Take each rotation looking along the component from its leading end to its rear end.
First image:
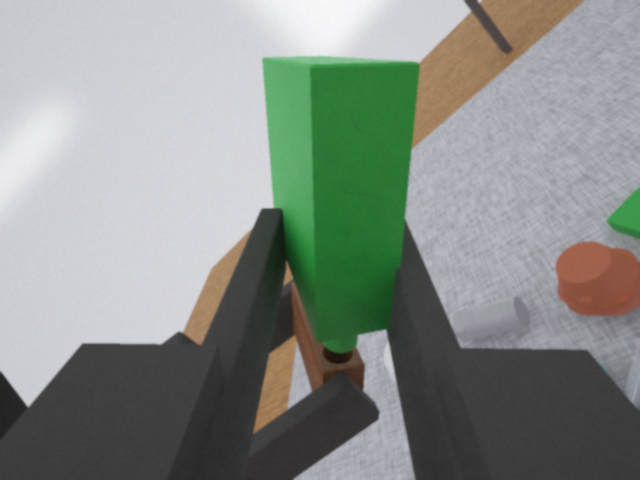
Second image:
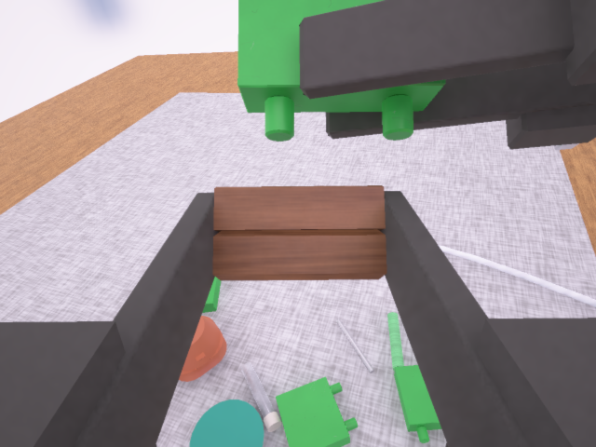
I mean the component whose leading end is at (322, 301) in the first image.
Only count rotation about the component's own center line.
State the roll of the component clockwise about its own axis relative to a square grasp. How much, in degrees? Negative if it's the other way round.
16
